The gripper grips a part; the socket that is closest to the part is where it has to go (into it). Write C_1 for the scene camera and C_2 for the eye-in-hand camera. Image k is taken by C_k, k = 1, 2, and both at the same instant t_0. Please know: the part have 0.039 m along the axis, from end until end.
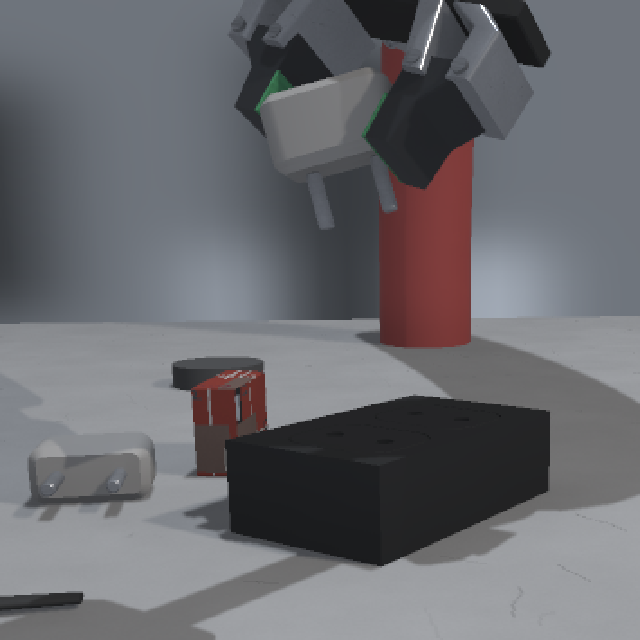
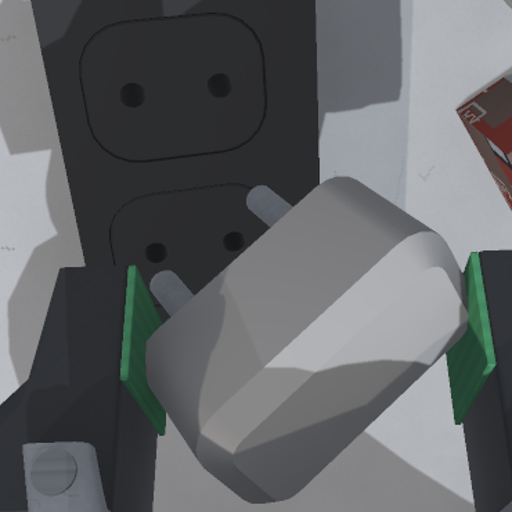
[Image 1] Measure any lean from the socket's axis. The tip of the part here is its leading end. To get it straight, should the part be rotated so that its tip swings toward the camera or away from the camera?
Away from the camera

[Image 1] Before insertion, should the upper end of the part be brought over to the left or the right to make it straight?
right

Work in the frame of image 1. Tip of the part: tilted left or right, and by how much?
Right by 13°

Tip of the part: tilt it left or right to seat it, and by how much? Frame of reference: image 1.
Left by 13°

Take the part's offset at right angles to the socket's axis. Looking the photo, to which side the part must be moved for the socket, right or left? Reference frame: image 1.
Left

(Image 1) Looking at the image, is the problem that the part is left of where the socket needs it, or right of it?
It's right of it.
